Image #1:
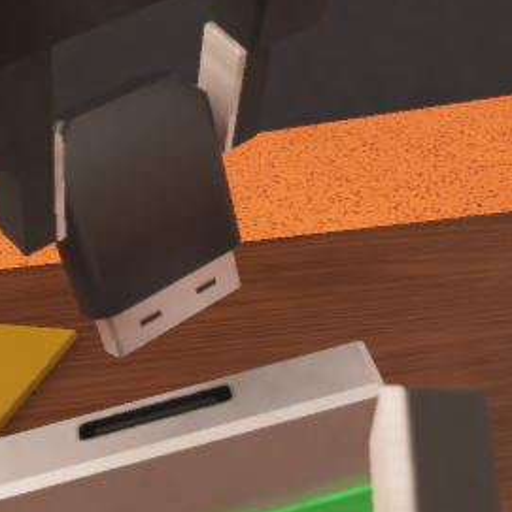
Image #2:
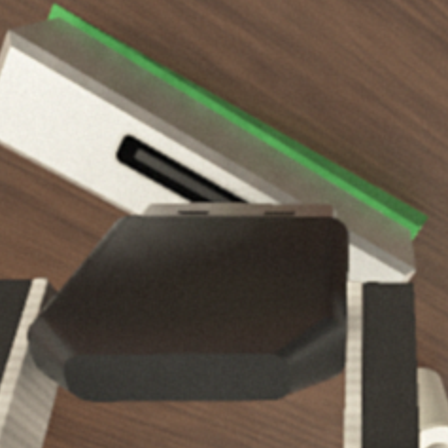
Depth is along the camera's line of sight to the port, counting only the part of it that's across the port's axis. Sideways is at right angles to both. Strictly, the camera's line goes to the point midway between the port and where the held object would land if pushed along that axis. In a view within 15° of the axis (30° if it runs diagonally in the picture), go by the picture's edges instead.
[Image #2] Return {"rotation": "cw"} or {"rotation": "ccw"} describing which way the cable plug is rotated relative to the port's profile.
{"rotation": "ccw"}
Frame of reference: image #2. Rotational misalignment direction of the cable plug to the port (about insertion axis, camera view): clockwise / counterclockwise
counterclockwise
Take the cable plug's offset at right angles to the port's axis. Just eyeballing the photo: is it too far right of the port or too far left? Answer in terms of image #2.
It's too far right.
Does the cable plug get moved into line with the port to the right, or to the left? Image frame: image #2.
left
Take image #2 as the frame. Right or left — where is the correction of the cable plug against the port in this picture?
Left
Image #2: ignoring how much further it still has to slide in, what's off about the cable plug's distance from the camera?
it's too close
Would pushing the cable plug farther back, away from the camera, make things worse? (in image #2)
No
